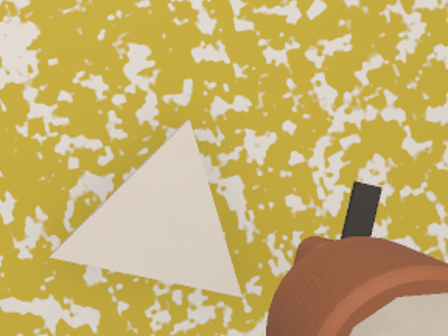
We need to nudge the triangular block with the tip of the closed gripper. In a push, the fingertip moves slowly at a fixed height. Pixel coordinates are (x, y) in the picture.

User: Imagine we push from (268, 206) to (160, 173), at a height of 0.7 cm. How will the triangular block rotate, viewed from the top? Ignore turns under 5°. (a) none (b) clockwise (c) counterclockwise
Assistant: c
